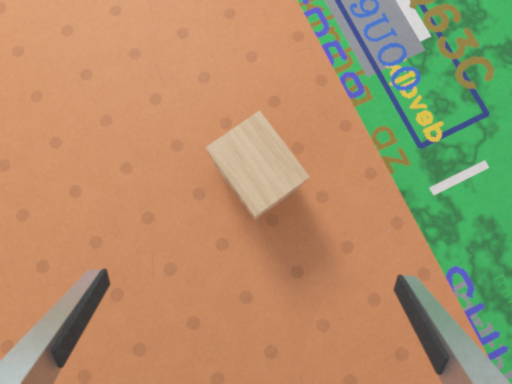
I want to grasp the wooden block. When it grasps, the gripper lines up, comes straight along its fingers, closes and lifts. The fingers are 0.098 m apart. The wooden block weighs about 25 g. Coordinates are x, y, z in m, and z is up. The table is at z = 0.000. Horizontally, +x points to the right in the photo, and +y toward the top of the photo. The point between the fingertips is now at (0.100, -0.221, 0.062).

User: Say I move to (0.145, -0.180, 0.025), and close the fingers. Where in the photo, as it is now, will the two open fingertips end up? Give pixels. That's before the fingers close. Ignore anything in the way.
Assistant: (244, 177) and (449, 181)

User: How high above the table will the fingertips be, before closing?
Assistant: 0.025 m

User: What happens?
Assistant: A finger hits the wooden block on the way in.
